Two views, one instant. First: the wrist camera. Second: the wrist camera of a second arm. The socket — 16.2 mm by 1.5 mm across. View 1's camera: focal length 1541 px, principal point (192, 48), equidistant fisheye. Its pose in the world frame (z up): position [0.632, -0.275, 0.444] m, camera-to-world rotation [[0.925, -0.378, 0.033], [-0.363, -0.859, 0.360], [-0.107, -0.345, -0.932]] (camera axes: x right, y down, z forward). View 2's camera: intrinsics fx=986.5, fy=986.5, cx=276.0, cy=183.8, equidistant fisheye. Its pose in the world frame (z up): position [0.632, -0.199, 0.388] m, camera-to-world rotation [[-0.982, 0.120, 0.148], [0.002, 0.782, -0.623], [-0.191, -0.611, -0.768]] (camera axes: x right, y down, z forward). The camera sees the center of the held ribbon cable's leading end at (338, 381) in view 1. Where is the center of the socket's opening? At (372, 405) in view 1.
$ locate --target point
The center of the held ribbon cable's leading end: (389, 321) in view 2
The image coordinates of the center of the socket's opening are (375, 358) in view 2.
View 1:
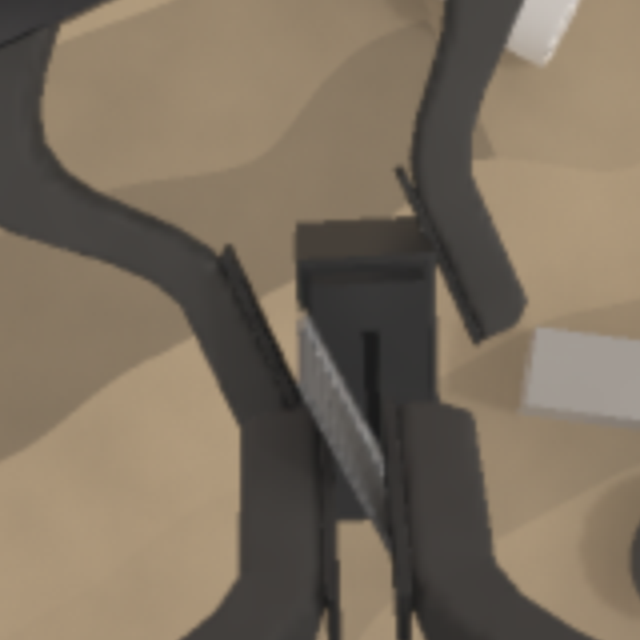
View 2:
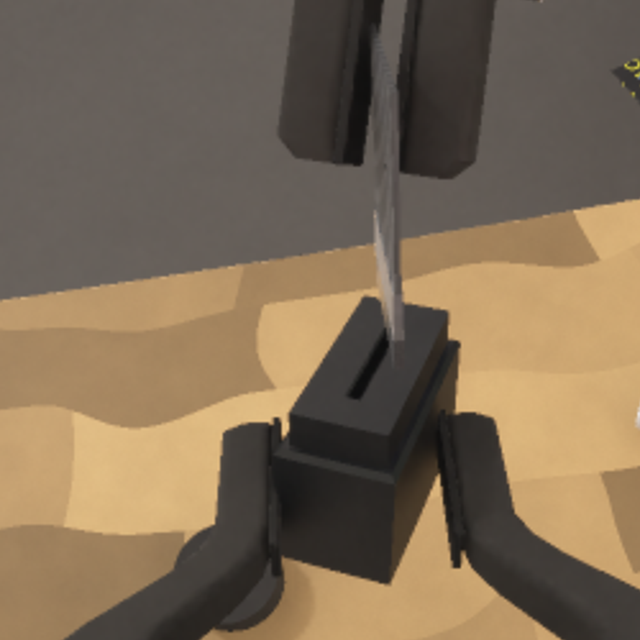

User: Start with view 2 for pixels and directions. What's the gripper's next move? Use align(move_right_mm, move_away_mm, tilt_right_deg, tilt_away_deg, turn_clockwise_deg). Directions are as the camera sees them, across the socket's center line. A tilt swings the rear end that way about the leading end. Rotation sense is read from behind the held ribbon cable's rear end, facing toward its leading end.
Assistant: align(-1.6, 7.3, 2, 6, 25)
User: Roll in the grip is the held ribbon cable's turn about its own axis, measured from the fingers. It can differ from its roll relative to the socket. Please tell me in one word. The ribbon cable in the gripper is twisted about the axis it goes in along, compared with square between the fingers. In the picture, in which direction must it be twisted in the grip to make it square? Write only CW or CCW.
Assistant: CW
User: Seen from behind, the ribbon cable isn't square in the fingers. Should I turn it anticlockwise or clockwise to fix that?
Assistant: clockwise
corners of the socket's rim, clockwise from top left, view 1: (362, 332), (376, 331), (381, 475), (368, 476)
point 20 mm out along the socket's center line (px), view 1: (382, 477)
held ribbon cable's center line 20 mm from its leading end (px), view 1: (343, 431)
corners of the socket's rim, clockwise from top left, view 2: (389, 322), (400, 324), (359, 398), (347, 395)
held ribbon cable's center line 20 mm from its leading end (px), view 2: (385, 166)
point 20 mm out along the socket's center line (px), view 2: (377, 214)
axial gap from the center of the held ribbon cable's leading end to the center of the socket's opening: 10 mm
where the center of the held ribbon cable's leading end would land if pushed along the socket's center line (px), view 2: (387, 395)
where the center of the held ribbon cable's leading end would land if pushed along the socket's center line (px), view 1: (335, 349)
